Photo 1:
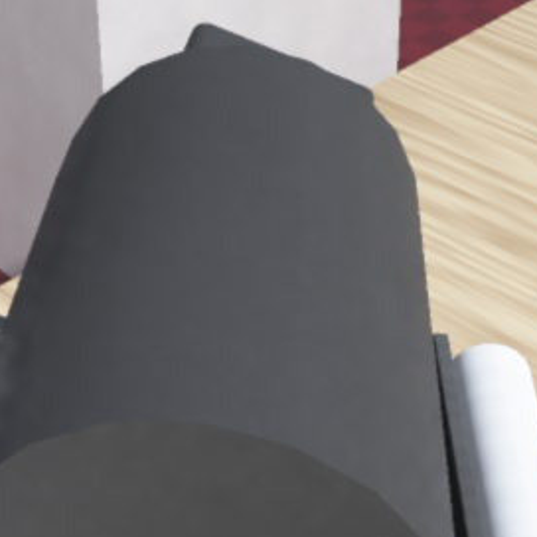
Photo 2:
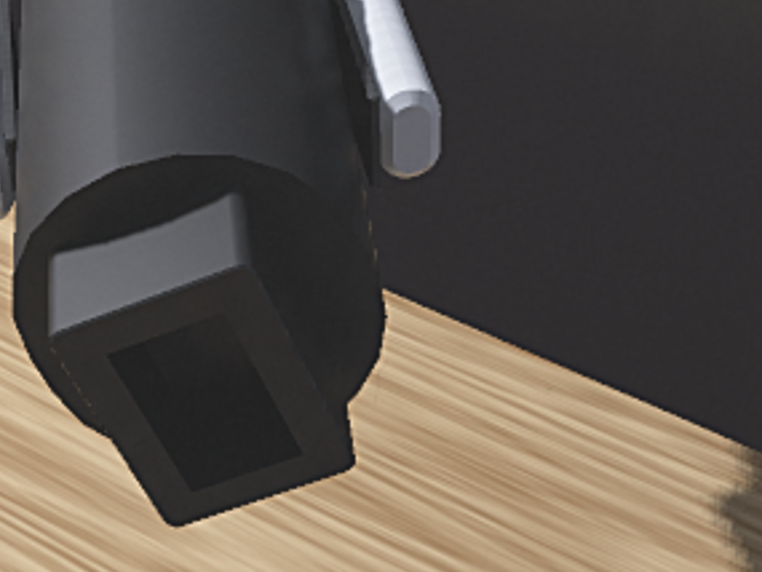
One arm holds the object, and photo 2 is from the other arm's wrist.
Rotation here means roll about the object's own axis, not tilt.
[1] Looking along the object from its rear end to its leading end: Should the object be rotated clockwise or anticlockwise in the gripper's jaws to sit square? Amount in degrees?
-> 20° anticlockwise
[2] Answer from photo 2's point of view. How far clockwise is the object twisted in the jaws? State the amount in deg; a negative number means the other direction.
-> -20
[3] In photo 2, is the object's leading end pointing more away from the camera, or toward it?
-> toward
